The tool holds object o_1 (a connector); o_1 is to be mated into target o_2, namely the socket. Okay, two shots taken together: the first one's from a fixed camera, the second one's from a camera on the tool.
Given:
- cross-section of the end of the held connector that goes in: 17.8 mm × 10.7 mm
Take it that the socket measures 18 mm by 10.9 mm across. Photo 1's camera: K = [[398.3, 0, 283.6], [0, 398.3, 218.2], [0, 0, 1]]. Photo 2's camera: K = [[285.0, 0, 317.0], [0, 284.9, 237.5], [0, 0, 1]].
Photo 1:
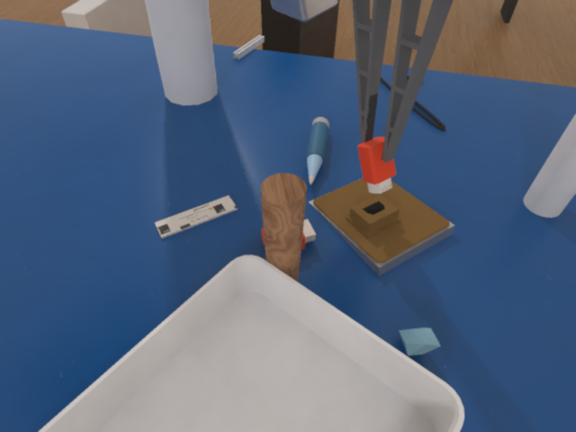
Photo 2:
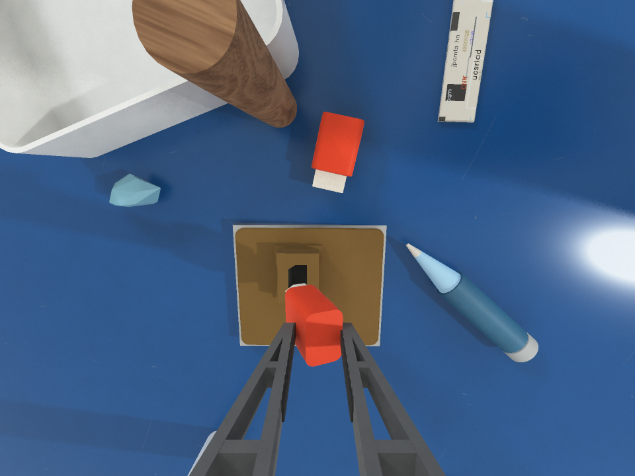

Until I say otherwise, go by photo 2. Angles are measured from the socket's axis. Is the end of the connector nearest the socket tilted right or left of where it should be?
left

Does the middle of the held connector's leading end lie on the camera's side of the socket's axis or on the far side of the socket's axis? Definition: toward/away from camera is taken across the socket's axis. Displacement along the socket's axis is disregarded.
far side

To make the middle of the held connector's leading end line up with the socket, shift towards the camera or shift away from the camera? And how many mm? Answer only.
5 mm towards

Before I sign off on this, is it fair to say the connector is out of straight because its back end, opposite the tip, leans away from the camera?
No

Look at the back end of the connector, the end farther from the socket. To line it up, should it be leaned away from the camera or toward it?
Away

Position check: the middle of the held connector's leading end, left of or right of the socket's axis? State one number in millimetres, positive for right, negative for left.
1
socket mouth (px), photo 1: (374,208)
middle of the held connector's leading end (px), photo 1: (381,189)
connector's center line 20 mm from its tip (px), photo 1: (377,166)
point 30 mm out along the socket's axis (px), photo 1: (379,179)
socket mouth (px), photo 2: (297,279)
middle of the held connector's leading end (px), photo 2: (295,300)
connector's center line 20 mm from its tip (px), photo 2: (308,316)
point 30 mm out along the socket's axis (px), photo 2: (293,301)
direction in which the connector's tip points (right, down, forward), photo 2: [-0.36, -0.18, 0.91]
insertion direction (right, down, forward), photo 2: [0.00, -0.22, 0.98]
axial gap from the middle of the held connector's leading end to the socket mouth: 18 mm
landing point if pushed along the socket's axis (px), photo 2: (297,287)
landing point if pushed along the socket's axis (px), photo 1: (379,206)
